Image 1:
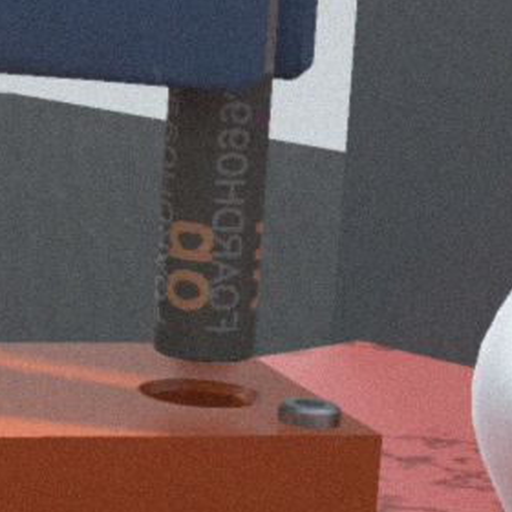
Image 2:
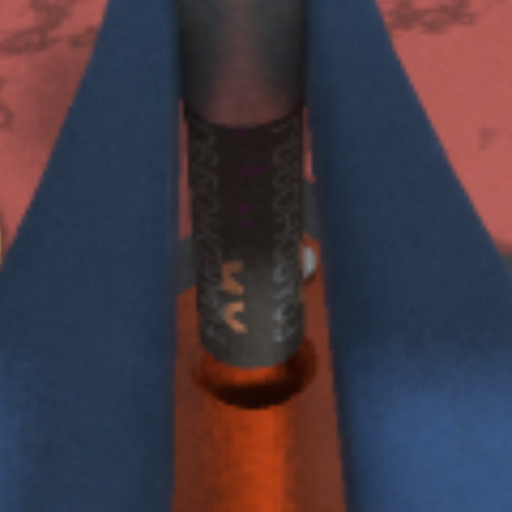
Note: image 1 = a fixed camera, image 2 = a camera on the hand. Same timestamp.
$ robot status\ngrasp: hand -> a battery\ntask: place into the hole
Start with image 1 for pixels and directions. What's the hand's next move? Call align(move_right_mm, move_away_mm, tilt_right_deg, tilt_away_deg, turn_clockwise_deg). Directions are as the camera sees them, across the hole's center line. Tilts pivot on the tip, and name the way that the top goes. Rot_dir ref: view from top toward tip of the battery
align(0.0, 0.0, 0, 0, 0)
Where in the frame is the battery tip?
[202, 353]
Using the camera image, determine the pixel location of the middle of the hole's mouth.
[200, 393]
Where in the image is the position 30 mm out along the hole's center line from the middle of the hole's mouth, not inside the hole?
[220, 109]
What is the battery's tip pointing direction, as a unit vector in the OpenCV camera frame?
[-0.04, 0.99, 0.15]
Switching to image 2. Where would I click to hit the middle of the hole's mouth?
[253, 361]
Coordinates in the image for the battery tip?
[252, 333]
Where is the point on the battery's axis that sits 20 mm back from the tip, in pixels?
[246, 179]
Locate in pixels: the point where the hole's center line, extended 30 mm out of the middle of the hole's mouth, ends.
[244, 128]
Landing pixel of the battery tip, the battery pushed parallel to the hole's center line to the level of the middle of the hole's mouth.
[253, 362]
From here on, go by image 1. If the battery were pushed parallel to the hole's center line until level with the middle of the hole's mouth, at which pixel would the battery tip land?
[200, 392]
